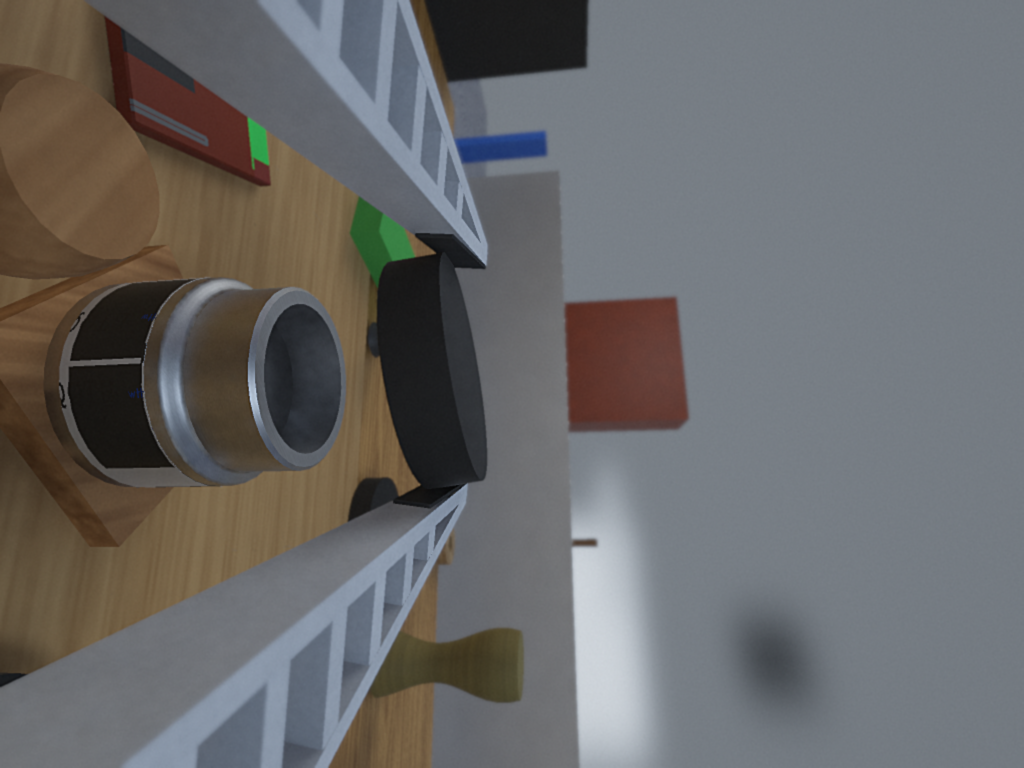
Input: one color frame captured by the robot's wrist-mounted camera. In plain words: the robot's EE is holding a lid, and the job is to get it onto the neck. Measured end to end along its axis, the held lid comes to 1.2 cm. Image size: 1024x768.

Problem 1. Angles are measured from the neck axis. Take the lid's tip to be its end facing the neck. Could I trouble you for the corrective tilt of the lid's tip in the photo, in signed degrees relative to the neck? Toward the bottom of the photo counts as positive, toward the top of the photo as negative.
-7°
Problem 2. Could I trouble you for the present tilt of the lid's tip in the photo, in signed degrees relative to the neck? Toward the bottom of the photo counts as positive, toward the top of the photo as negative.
+7°
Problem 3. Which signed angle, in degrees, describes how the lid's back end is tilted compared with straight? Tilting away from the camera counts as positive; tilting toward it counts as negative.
+4°
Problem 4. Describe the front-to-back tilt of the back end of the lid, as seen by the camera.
Leaning away from the camera
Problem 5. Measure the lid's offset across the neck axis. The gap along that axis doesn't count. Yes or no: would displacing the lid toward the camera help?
No
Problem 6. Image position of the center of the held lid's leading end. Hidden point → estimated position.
[414, 375]
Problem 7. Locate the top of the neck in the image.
[308, 378]
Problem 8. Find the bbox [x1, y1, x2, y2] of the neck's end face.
[255, 290, 346, 466]
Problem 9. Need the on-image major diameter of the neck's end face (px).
176 px
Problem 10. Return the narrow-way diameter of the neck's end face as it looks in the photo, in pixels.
90 px
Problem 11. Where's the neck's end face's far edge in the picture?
[345, 377]
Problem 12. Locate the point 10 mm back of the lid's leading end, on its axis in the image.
[456, 368]
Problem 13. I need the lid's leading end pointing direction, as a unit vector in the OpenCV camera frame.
[-0.99, 0.16, 0.04]
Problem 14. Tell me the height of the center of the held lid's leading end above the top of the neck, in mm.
33.2 mm
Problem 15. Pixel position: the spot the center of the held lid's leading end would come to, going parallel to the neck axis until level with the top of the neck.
[281, 380]
